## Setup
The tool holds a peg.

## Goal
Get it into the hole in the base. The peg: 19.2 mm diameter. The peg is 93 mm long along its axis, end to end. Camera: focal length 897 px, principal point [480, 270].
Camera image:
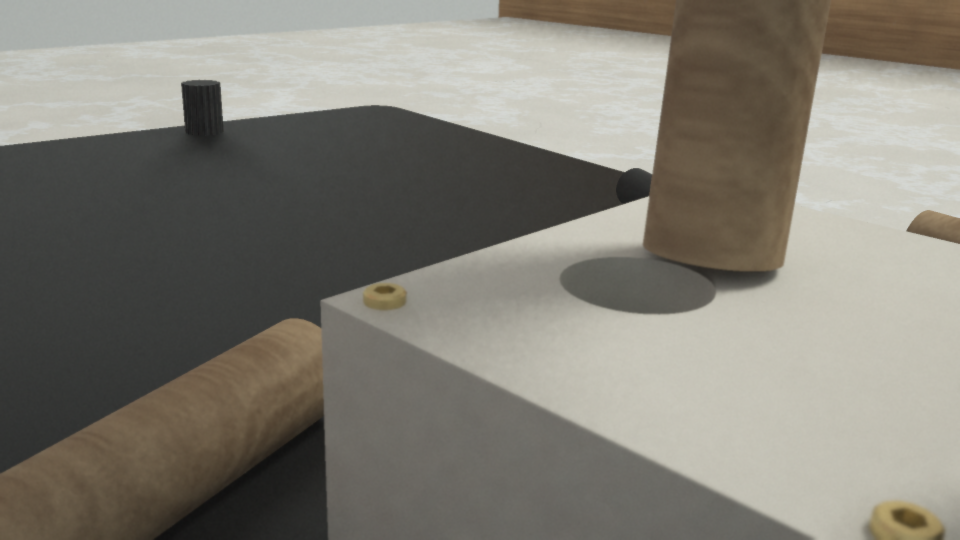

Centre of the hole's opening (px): [636, 283]
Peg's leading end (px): [712, 253]
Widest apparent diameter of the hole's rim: 157 px
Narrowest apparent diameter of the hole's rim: 55 px
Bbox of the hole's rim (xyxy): [559, 257, 715, 314]
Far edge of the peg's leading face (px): [711, 240]
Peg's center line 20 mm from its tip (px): [735, 108]
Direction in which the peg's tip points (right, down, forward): [-0.09, 0.97, 0.24]
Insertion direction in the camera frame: [-0.03, 0.93, 0.36]
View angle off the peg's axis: 79 deg
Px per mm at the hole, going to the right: 7.8
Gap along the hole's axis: 1.6 mm
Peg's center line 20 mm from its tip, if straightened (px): [731, 109]
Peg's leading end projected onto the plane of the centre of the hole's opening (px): [710, 263]
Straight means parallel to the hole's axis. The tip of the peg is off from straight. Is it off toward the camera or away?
toward
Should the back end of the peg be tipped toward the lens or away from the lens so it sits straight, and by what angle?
Toward the lens, 7°
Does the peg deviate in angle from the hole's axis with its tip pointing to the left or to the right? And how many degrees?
Left, 2 deg
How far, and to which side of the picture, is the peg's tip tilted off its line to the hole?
2° to the left
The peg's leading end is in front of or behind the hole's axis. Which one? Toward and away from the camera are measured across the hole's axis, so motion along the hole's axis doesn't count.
Behind
